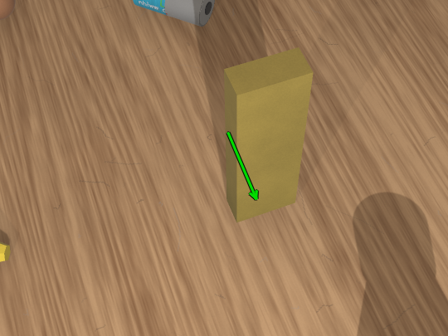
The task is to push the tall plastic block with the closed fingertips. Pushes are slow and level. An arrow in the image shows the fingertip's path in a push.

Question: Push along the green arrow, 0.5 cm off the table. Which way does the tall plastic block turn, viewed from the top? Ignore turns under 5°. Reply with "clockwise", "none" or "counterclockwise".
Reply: counterclockwise
